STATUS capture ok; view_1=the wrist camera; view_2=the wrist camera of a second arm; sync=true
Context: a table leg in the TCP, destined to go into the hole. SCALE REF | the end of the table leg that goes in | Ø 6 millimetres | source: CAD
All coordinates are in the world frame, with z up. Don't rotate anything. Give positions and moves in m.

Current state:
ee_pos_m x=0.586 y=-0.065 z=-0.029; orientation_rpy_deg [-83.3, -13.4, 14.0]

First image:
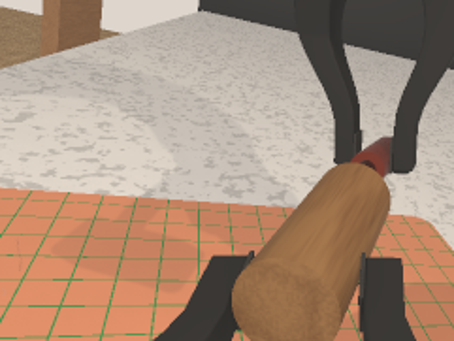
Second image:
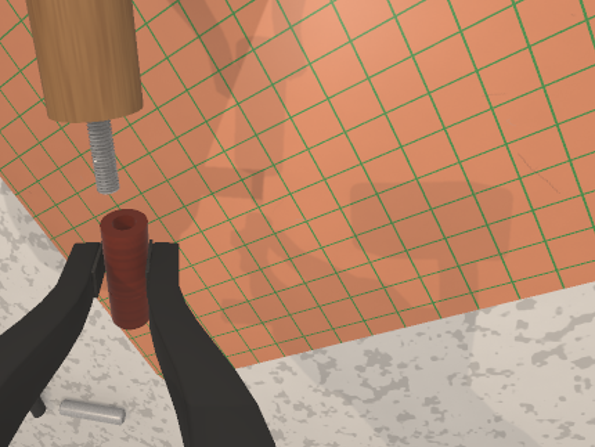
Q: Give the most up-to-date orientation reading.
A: [-83.3, -13.4, 14.0]
